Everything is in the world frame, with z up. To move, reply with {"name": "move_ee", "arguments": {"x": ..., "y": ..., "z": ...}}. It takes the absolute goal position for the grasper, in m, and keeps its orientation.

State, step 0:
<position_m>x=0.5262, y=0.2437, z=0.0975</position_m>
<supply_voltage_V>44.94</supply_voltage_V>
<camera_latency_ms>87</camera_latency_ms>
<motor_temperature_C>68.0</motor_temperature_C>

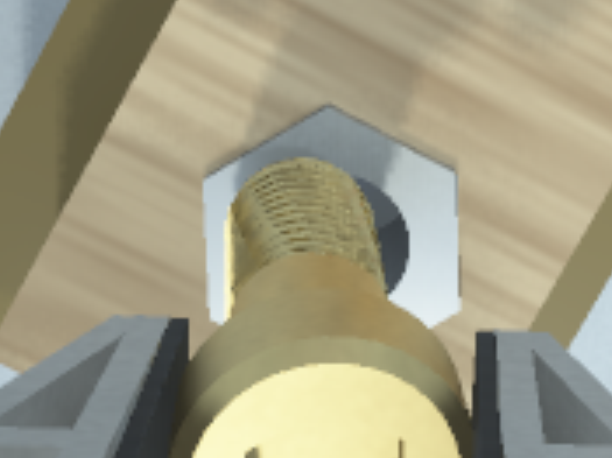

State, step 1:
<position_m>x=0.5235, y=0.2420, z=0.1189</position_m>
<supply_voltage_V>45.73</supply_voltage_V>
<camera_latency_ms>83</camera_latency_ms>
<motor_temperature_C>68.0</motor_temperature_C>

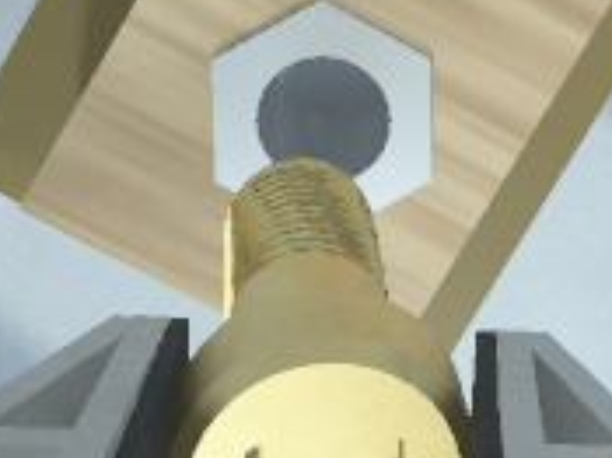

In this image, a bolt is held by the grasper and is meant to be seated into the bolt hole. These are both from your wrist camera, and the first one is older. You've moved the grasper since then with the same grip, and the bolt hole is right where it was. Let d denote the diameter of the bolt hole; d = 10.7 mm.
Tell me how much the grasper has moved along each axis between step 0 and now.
x=-0.0027, y=-0.0017, z=0.0214
